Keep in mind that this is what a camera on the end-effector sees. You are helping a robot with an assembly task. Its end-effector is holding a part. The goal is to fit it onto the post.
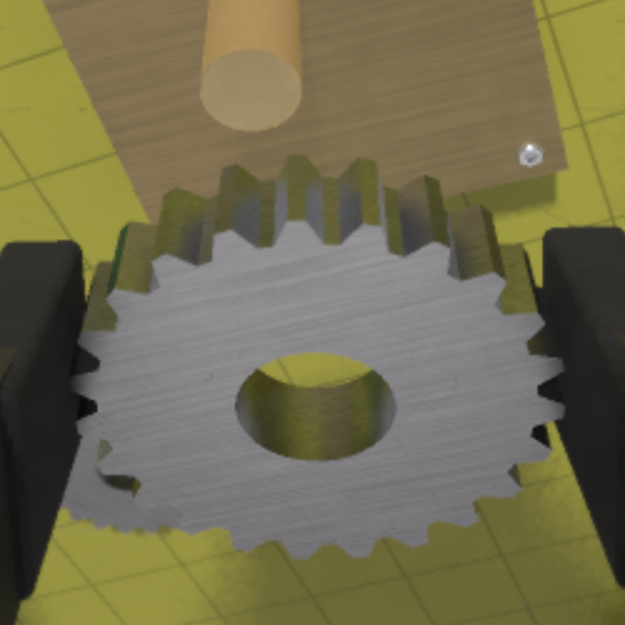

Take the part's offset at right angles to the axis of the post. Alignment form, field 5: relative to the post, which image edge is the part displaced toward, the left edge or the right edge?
Right edge
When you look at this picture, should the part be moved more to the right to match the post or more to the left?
left
